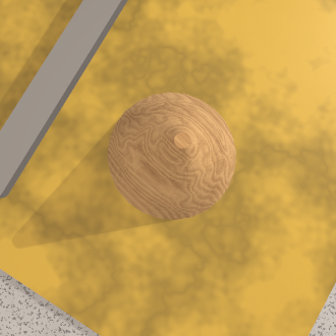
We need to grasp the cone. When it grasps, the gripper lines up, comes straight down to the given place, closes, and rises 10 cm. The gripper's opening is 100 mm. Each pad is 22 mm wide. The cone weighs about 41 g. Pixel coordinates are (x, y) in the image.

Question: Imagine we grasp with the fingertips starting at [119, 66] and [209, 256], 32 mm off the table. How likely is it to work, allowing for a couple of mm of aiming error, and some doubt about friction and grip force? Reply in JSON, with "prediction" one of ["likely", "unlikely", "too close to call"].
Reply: {"prediction": "too close to call"}
